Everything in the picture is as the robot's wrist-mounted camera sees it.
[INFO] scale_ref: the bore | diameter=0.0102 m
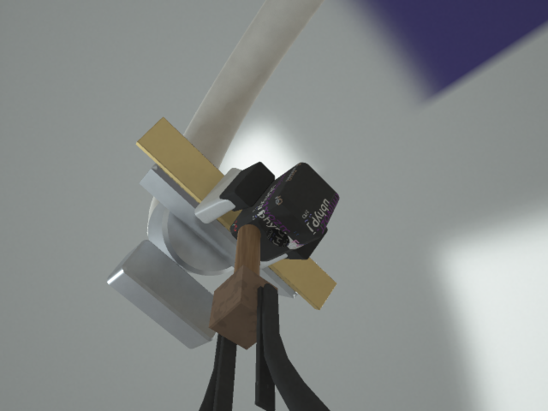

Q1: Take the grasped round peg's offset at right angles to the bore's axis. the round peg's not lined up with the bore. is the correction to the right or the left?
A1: to the right
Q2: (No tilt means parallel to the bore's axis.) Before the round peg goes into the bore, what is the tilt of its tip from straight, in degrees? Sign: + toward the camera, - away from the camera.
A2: -23.3°
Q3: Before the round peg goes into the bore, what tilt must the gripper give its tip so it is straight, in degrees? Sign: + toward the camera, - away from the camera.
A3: +23.3°
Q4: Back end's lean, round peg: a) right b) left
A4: a
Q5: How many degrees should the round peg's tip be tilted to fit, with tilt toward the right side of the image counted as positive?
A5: 17.4°
